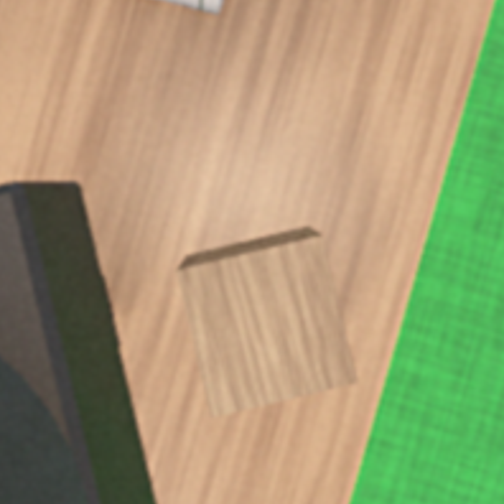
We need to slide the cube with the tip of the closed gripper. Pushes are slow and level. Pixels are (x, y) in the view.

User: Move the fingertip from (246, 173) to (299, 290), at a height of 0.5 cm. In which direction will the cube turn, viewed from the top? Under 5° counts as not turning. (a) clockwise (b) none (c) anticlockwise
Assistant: a
